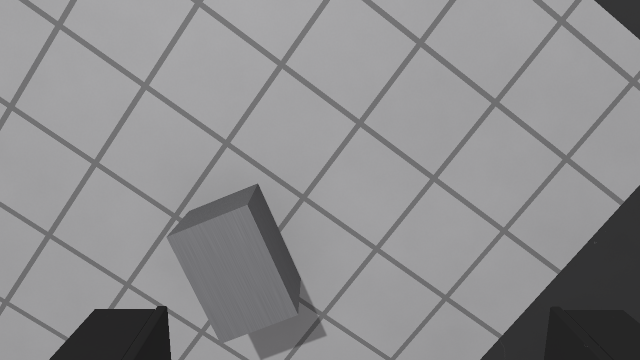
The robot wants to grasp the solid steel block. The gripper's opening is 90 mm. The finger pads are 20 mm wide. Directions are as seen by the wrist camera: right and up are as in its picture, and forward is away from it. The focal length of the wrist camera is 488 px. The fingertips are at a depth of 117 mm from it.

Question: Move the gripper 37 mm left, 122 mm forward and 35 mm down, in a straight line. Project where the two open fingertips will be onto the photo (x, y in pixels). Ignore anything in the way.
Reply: (171, 331) and (355, 332)

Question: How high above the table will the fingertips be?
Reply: 30 mm

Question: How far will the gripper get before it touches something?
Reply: All the way

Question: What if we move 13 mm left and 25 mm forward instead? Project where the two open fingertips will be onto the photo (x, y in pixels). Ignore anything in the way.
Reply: (150, 314) and (459, 314)
